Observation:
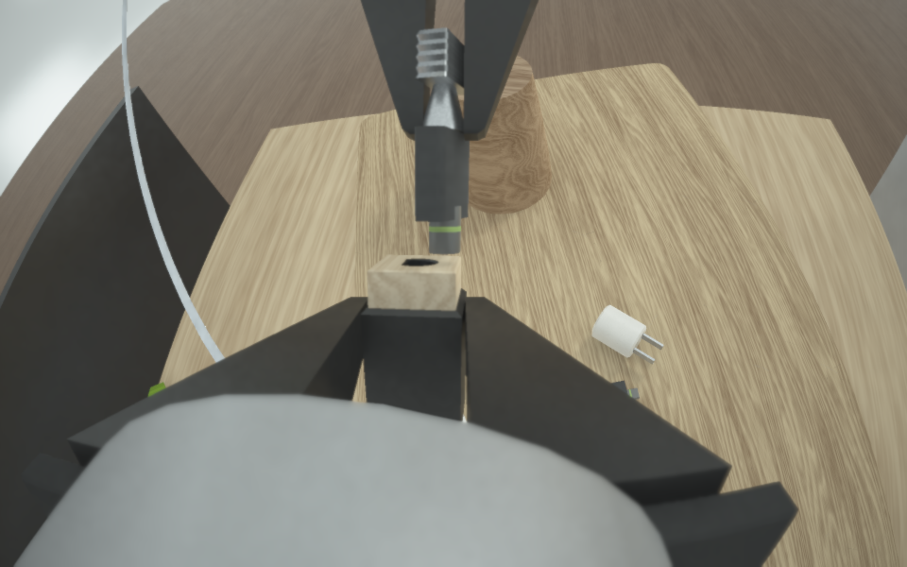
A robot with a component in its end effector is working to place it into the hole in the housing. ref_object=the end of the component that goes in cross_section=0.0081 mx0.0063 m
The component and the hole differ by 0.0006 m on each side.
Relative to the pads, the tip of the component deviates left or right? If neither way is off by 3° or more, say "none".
none
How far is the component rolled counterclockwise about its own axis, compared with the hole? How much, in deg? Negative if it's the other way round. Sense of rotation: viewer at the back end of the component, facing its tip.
-12.7
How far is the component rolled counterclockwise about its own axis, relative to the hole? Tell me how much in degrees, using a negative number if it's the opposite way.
-12.7
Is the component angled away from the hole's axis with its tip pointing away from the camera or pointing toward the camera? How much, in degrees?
Toward, 2.1°
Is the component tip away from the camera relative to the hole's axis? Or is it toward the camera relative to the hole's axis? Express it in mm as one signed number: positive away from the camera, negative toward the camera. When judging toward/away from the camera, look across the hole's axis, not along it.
-2.7
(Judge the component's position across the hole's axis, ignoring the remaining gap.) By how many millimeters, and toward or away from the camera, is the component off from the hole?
2.7 mm toward the camera.
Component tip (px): (443, 252)
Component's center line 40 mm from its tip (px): (444, 80)
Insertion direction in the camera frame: [-0.01, 0.97, 0.23]
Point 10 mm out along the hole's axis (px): (417, 220)
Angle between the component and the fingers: 8.4°
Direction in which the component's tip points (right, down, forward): [-0.01, 0.98, 0.20]
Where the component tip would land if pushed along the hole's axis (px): (443, 264)
